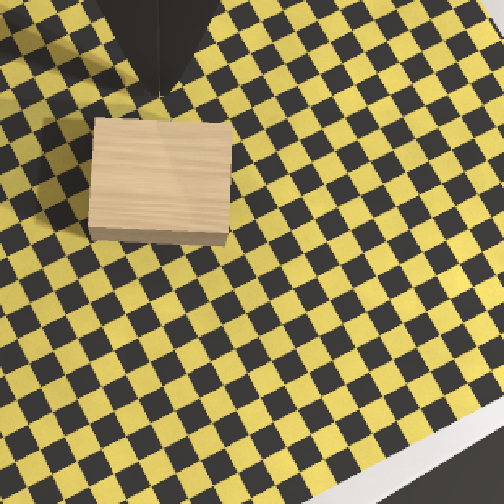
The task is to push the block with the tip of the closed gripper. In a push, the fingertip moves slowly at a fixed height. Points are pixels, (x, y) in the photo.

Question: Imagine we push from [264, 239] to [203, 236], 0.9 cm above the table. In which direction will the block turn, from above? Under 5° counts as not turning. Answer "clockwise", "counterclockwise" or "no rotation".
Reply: clockwise
